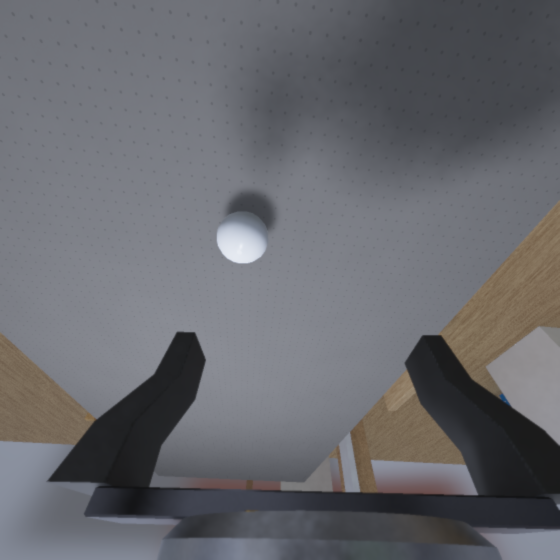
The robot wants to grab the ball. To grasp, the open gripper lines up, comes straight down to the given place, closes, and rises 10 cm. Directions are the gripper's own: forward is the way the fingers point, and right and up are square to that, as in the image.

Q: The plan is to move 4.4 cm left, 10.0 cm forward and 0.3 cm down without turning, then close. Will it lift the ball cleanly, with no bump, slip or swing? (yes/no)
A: yes

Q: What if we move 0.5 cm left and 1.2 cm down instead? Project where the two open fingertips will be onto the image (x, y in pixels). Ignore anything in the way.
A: [197, 360] and [393, 363]

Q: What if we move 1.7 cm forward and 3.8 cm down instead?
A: [222, 357] and [378, 360]

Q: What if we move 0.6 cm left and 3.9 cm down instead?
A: [205, 386] and [375, 389]
